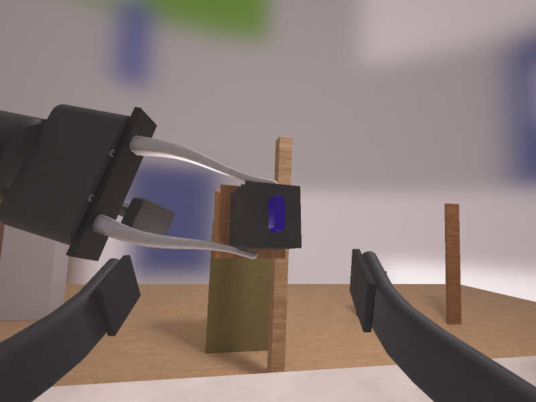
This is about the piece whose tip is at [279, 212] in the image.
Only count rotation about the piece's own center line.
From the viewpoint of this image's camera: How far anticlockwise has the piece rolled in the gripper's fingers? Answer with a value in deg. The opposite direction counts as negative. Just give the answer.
17
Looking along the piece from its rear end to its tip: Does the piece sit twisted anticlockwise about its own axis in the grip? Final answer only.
no
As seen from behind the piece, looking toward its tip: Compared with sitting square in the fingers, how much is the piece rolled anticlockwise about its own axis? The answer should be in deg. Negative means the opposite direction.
-17
